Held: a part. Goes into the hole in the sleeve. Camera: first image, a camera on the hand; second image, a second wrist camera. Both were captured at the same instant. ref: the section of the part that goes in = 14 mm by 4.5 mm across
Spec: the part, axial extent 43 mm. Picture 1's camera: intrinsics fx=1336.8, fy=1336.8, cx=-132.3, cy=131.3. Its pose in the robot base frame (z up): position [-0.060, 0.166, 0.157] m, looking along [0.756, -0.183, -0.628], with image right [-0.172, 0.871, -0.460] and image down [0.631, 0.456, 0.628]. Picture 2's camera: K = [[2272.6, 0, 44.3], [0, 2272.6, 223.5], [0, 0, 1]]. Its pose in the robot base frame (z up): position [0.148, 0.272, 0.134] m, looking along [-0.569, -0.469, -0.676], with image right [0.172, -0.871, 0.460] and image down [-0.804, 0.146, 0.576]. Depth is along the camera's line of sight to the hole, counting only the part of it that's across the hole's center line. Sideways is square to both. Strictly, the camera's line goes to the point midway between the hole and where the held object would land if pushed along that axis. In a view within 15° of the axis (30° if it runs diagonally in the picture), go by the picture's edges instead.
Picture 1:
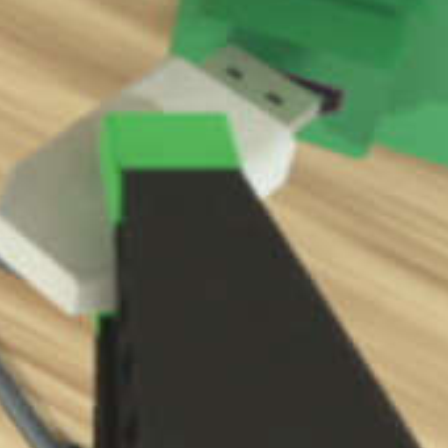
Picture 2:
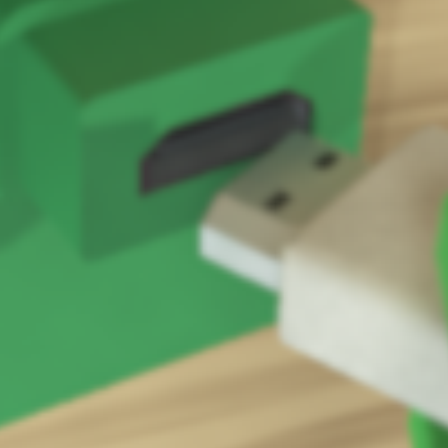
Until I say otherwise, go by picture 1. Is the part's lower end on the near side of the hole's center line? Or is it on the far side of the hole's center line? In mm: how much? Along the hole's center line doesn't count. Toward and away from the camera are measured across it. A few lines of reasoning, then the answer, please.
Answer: Picture 1: leading end at (272, 82), hole at (281, 88)
Picture 2: leading end at (255, 183), hole at (227, 137)
Let g be the gap along the axis, d the offset away from picture 1's camera, and s the offset to the right in picture 1
s ≈ -1.3 mm
In picture 1 it looks -0.3 mm out along the axis: 0.66 g + 0.75 d = -0.3
In picture 2 it looks 4.0 mm out along the axis: 0.75 g - 0.5 d - 0.43 s = 4.0
Solving: g = 2.7 mm, d = -2.8 mm
=> 2.8 mm to the near side
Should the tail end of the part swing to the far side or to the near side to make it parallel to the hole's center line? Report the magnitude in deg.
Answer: 5 degrees to the near side
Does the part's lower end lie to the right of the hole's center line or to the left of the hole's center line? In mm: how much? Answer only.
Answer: 1.3 mm left
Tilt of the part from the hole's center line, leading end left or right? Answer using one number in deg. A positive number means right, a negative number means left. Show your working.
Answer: Leading end at (272, 82)
30 mm back along its center line: (110, 203)
If it were straight, that would be at (201, 243)
The difference has a component of 99.9 px left
At about 8.91 px/mm, that's 99.9 / 8.91 = 11.2 mm
Its tail end leans asin(11.2 / 30) = 22° that way, so its leading end points right
=> 22
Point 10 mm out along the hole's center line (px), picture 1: (260, 137)
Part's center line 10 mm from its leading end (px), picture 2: (365, 234)
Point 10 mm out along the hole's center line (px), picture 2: (298, 213)
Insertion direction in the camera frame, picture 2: [-0.46, -0.58, 0.68]
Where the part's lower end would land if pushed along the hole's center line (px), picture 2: (236, 163)
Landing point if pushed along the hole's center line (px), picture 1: (278, 69)
